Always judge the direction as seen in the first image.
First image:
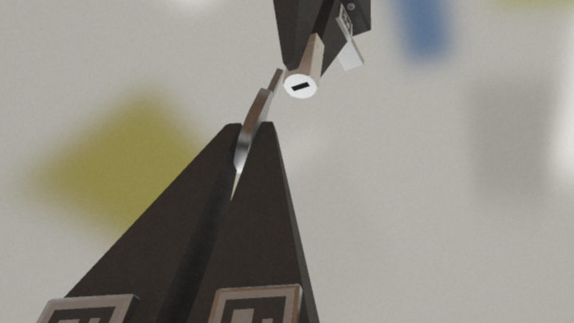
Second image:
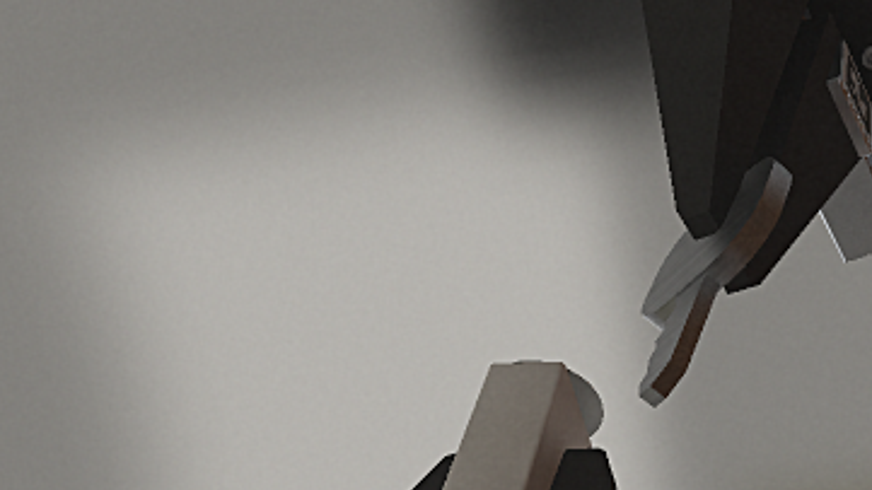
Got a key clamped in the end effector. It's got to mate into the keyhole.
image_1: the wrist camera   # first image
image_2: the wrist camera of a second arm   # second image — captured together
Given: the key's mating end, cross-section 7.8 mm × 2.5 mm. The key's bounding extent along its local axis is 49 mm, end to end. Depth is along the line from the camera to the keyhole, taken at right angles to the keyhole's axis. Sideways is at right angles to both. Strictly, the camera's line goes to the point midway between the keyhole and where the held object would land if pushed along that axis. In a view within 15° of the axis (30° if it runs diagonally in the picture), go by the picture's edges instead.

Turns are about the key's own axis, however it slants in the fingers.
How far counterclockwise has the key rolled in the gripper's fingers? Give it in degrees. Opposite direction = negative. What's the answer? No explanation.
-24
